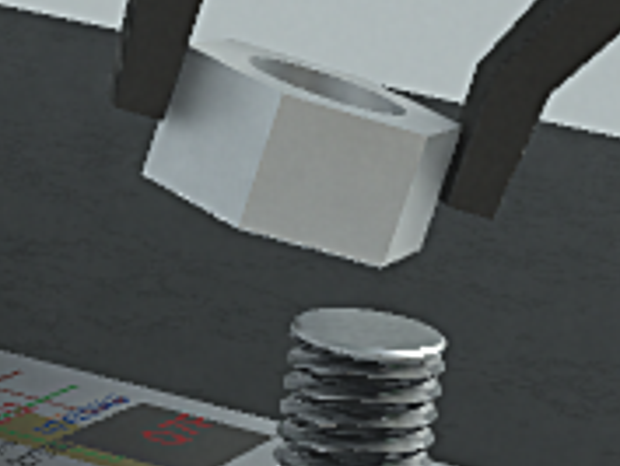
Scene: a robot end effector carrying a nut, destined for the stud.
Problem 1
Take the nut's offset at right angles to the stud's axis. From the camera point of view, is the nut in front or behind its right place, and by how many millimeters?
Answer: Behind, 4.3 mm
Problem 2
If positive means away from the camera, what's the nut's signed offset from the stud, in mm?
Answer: +4.3 mm
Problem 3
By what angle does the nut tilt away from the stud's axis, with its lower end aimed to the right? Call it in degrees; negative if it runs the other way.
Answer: -11
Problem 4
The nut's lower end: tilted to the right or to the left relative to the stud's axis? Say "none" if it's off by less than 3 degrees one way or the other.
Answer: Left
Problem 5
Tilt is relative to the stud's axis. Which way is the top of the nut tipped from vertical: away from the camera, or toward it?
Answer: away
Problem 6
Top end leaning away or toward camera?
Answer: away
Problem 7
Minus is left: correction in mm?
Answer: 15.2 mm
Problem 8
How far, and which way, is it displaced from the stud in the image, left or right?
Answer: 15.2 mm left
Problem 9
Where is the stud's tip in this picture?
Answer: (370, 328)
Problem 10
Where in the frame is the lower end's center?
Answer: (283, 213)
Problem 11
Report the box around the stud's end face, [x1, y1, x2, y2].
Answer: [298, 308, 441, 350]
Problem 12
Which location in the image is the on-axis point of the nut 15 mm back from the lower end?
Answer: (315, 119)
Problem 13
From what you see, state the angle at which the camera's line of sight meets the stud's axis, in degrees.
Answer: 75 degrees
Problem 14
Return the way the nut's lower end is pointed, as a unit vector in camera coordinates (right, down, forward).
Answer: [-0.33, 0.93, 0.17]
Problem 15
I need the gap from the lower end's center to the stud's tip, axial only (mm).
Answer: 14.7 mm
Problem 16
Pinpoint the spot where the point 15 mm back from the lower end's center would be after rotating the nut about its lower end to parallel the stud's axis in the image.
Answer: (297, 115)
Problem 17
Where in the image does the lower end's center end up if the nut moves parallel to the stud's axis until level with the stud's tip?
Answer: (271, 307)
